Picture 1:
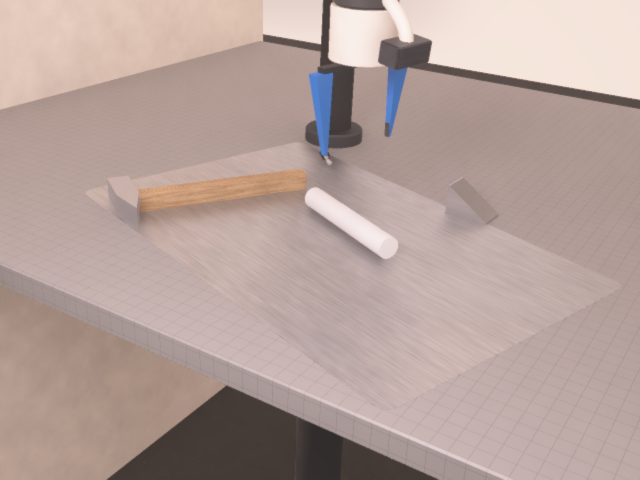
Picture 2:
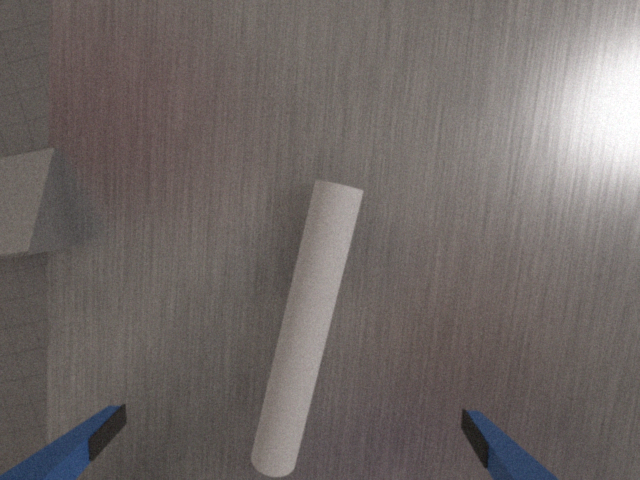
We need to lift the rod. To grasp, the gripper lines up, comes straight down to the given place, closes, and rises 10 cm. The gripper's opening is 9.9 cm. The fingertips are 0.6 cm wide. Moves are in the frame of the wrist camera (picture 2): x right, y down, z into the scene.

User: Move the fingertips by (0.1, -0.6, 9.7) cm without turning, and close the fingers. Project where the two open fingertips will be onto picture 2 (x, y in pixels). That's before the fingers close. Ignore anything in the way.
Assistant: (218, 322) and (397, 324)

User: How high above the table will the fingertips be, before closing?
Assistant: 1.3 cm

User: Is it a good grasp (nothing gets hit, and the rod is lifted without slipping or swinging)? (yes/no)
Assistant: yes
